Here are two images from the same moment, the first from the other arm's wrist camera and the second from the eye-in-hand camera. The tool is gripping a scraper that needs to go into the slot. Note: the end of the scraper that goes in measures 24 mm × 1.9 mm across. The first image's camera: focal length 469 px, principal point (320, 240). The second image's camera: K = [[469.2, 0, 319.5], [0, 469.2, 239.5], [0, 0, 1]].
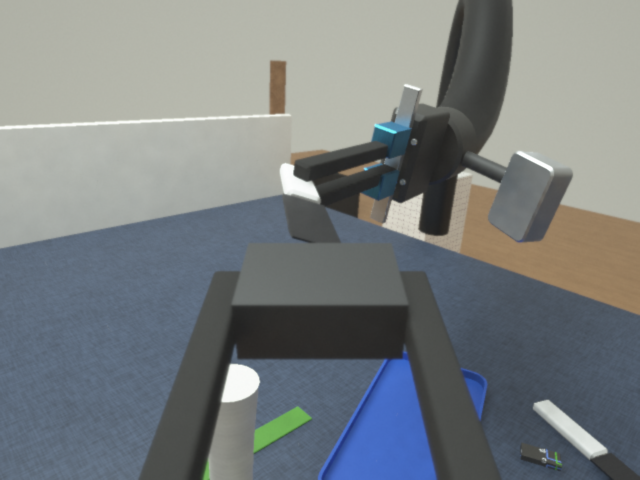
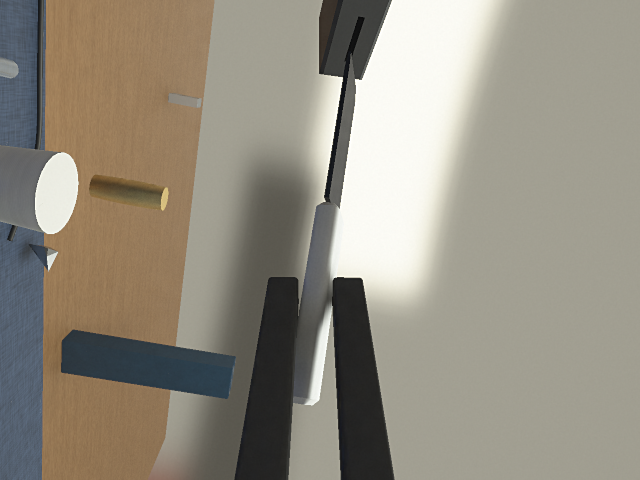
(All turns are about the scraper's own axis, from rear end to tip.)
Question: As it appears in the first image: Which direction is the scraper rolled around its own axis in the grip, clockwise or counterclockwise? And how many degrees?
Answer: Clockwise, 10°
